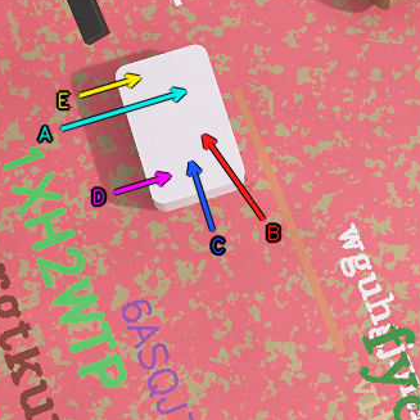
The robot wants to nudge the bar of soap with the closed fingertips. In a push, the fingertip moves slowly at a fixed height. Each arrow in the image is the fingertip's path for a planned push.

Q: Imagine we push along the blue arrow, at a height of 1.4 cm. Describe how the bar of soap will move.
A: It slides along with almost no turn.
